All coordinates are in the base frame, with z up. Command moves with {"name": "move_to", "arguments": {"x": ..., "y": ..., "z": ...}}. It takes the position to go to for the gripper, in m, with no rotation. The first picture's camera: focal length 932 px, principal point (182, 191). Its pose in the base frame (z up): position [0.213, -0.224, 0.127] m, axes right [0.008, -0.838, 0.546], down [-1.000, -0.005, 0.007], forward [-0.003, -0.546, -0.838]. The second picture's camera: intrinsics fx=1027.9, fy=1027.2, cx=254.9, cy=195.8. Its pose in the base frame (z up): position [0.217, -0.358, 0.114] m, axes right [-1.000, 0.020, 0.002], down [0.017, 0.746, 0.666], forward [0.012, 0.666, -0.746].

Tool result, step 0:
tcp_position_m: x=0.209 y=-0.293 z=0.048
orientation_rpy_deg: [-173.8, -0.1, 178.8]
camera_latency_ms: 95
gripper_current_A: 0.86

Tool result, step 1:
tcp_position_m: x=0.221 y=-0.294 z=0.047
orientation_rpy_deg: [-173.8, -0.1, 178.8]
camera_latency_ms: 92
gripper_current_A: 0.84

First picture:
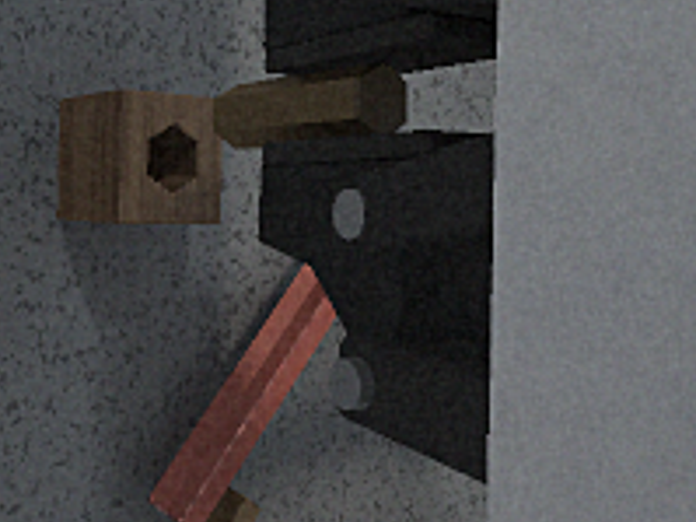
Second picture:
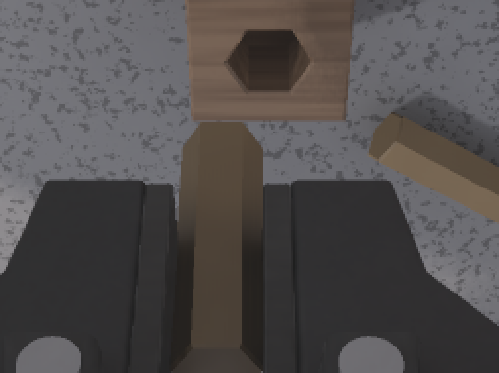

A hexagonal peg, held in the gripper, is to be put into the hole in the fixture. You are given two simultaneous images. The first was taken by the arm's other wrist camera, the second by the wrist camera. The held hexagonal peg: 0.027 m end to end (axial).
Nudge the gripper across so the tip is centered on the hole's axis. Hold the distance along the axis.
{"name": "move_to", "arguments": {"x": 0.216, "y": -0.294, "z": 0.047}}

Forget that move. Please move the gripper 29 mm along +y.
{"name": "move_to", "arguments": {"x": 0.221, "y": -0.265, "z": 0.047}}

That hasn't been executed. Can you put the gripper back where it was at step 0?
{"name": "move_to", "arguments": {"x": 0.209, "y": -0.293, "z": 0.048}}
